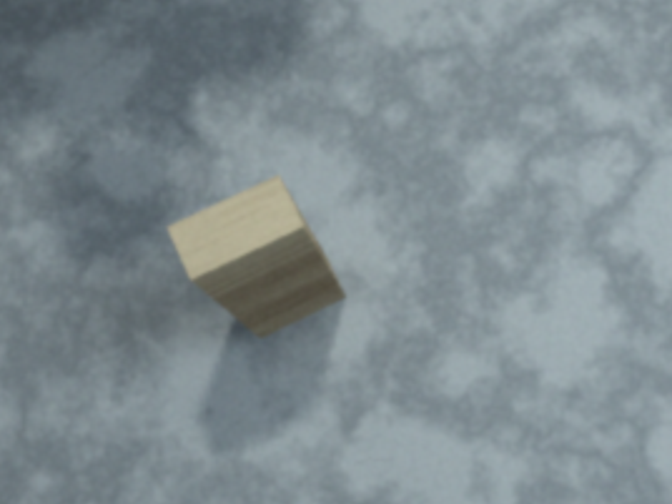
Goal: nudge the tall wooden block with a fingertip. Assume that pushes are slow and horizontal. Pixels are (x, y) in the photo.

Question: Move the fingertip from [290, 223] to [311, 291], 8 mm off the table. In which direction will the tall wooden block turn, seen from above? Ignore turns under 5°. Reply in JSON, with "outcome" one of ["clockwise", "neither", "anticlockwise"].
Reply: {"outcome": "clockwise"}
